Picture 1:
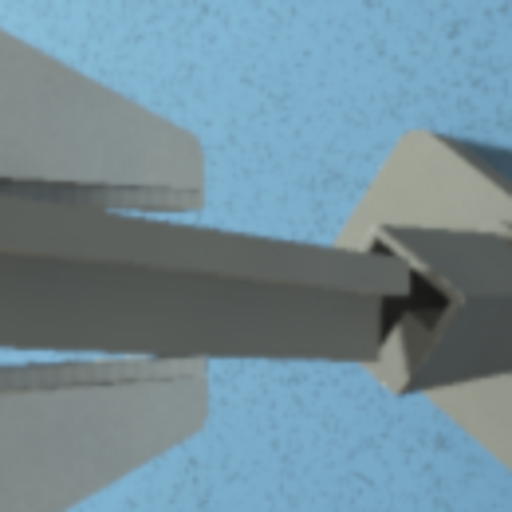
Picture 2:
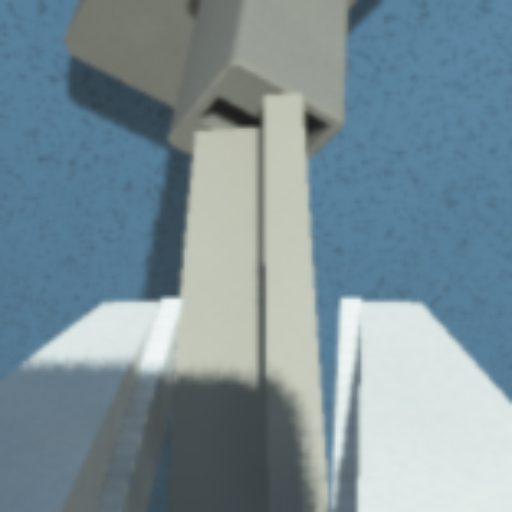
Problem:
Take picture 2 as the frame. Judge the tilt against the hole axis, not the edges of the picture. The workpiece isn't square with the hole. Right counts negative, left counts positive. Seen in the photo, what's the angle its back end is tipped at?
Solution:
-4°
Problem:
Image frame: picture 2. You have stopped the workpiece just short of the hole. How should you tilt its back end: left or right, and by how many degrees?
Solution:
Left, 4°
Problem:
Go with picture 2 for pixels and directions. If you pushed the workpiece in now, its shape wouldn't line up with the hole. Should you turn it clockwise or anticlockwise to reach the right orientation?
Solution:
Turn it clockwise.
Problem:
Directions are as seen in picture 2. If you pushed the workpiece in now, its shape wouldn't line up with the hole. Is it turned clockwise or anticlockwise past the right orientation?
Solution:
It's turned anticlockwise past it.
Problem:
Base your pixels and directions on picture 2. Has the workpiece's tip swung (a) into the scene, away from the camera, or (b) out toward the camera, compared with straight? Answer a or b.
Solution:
a
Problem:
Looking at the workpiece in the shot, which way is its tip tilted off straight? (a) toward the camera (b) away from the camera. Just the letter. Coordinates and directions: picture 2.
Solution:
b
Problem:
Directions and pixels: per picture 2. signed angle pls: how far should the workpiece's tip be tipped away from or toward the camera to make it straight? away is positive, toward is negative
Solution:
-8°
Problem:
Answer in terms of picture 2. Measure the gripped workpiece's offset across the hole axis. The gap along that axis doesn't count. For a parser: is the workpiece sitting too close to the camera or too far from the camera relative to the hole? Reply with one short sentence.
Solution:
It is too close to the camera.
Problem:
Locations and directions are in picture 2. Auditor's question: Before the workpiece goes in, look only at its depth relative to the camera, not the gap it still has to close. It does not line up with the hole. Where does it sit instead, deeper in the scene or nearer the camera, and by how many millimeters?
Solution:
Nearer the camera, 1.0 mm
